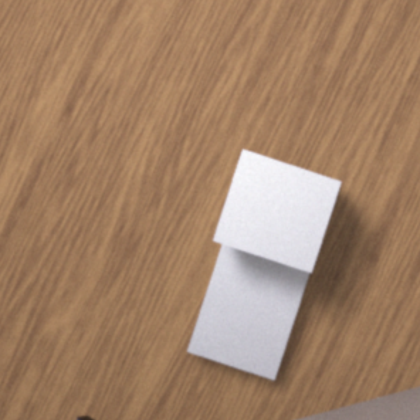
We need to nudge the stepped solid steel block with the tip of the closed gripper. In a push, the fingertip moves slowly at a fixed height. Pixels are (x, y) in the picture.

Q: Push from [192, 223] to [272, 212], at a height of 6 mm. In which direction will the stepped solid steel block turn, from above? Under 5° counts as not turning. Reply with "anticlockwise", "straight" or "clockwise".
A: clockwise
